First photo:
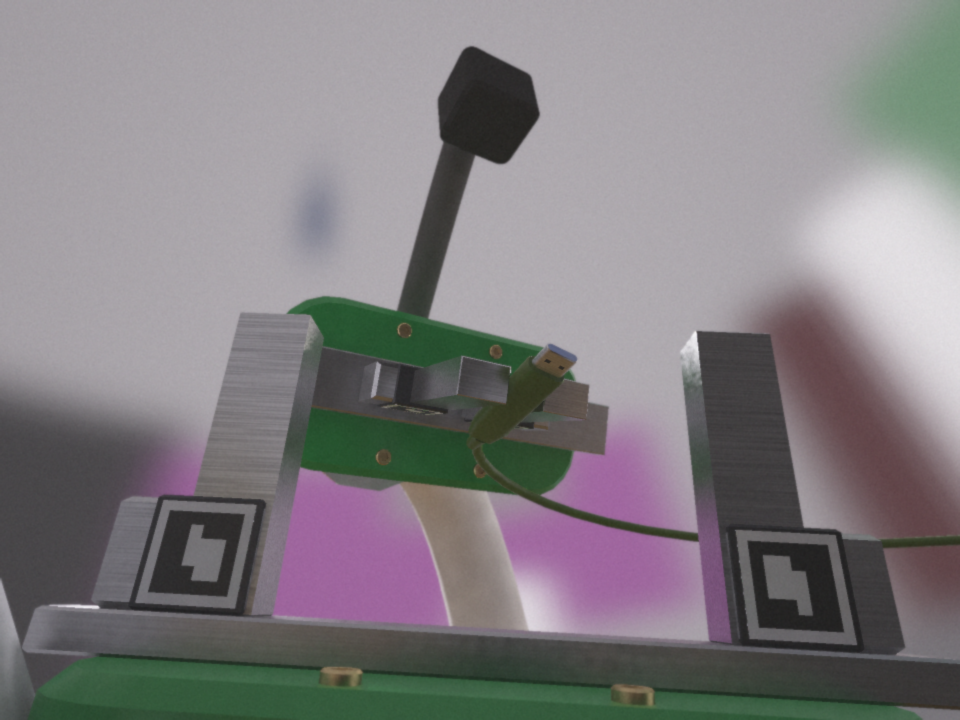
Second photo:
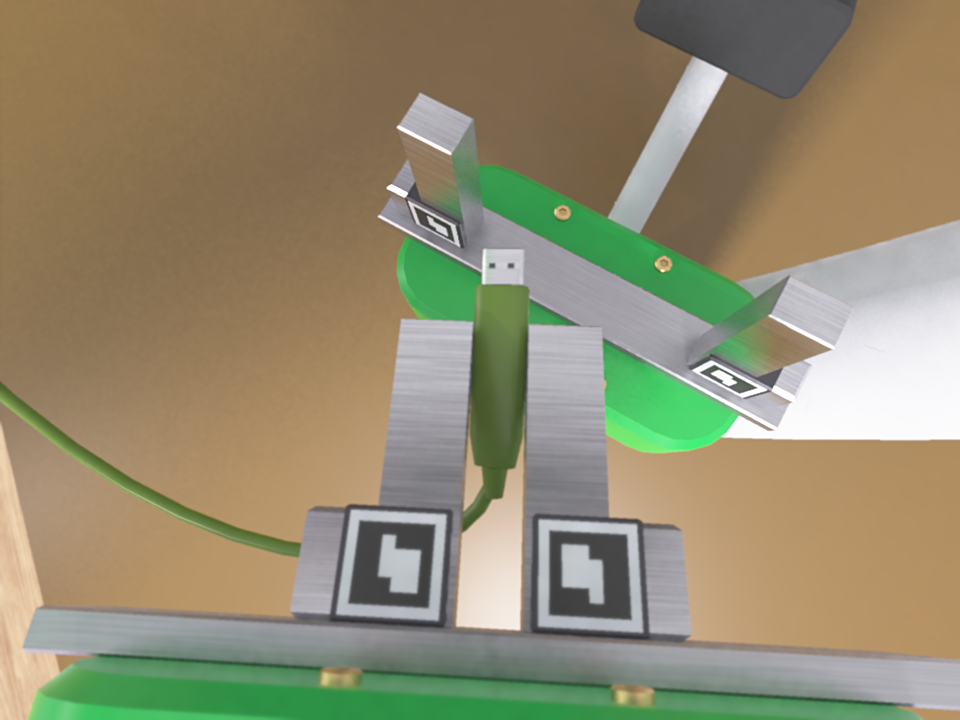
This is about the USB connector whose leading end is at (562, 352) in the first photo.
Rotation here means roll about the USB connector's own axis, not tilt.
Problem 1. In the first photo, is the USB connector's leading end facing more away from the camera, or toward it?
Toward
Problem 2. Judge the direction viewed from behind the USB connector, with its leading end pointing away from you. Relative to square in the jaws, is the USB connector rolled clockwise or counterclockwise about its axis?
Counterclockwise
